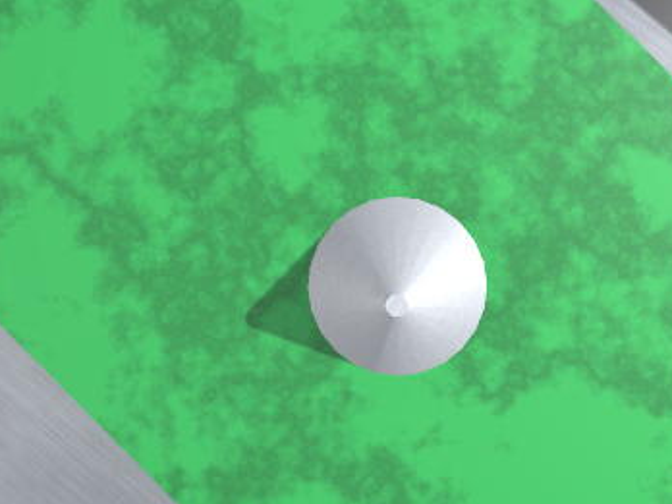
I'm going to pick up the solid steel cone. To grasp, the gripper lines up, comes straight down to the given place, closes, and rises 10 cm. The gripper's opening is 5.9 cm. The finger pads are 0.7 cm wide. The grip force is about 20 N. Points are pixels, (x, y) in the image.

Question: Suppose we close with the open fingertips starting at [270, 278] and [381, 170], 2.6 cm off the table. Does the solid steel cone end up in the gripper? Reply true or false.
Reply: false
